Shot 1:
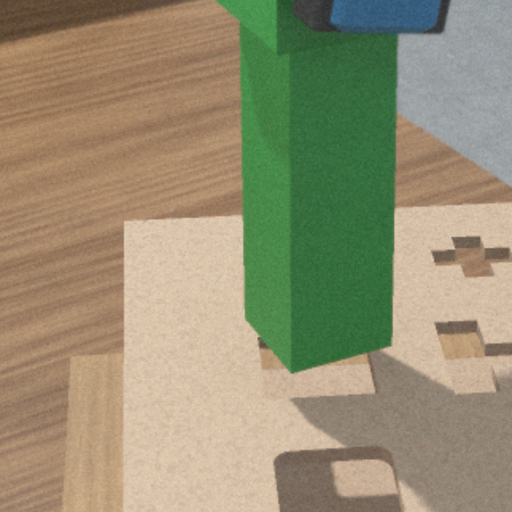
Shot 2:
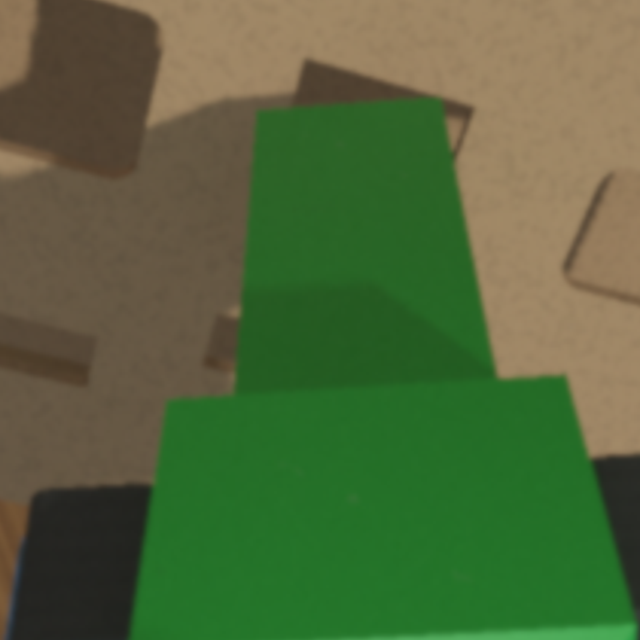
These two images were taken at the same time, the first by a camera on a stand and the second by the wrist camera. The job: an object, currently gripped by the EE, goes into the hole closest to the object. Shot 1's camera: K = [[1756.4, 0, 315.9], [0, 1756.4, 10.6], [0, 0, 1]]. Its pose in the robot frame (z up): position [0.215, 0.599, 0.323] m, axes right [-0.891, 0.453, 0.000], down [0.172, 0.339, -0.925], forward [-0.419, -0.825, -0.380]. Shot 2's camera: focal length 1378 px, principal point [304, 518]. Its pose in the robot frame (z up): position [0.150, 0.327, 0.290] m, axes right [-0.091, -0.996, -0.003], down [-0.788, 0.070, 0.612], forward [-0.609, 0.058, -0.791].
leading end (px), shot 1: [317, 332]
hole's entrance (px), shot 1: [316, 364]
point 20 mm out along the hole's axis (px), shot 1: [316, 279]
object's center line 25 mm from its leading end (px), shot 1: [317, 223]
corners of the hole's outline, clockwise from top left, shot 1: [257, 336], [364, 331], [378, 392], [265, 399]
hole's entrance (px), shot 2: [364, 164]
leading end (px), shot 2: [353, 189]
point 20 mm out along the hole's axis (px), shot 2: [369, 233]
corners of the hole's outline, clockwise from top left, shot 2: [304, 57], [475, 106], [418, 261], [257, 219]
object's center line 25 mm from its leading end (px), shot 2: [359, 285]
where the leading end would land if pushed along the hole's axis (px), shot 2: [351, 161]
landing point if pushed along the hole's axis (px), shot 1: [317, 368]

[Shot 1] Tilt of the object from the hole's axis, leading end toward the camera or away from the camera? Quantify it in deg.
0°

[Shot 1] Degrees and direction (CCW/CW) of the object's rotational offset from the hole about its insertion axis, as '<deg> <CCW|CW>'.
20 CCW

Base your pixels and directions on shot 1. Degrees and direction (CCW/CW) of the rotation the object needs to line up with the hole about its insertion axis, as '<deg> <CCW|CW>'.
20 CW

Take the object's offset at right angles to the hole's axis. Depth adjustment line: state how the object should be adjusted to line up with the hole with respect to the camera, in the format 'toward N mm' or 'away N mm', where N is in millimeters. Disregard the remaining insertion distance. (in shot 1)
away 1.6 mm
